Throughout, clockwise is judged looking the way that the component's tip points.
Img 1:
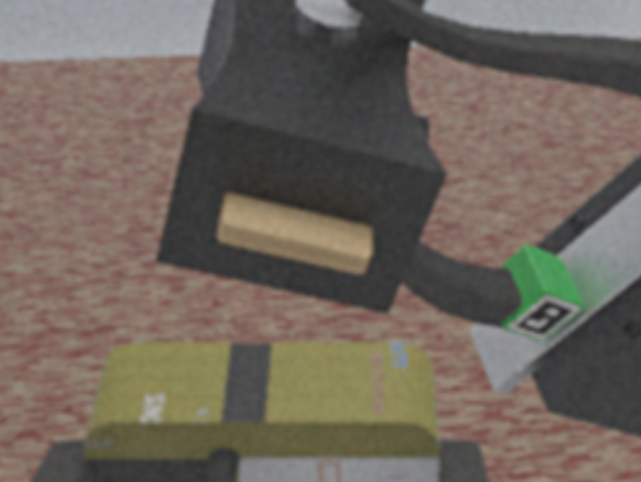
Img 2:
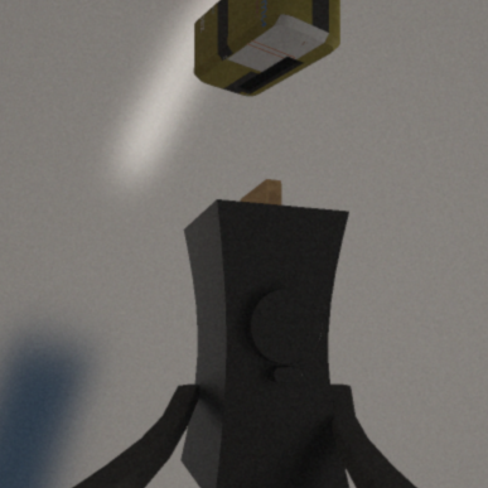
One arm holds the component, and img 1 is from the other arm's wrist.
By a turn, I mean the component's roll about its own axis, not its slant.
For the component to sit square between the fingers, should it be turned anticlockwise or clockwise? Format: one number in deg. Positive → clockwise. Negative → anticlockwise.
-22

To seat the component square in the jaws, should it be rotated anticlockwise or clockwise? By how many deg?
anticlockwise, 22°
